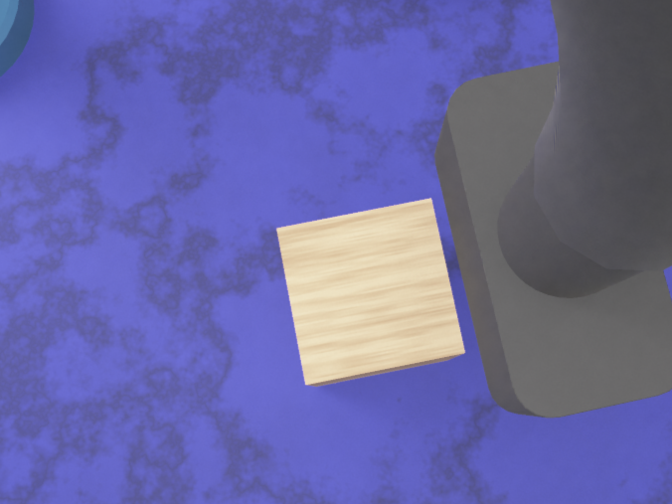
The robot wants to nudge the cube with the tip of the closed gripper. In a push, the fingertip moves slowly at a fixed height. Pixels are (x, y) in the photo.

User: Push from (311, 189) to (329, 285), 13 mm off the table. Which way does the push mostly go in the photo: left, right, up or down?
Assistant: down

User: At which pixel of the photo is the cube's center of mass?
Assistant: (369, 299)

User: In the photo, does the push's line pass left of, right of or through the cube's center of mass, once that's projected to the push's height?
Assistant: Left of it

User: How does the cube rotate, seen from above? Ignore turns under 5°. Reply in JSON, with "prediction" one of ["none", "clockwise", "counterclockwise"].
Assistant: {"prediction": "counterclockwise"}
